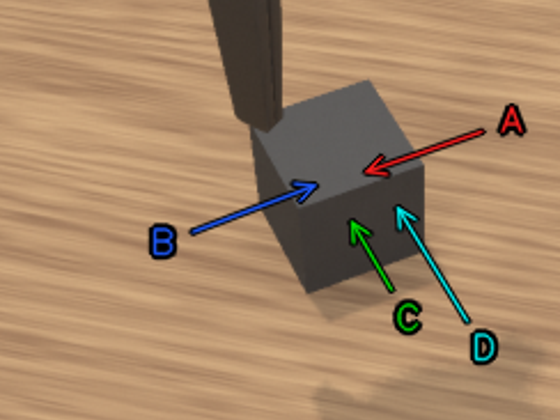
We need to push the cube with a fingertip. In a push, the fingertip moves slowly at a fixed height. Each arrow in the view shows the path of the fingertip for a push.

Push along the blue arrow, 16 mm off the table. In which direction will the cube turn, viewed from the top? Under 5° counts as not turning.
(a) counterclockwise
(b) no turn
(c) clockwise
c
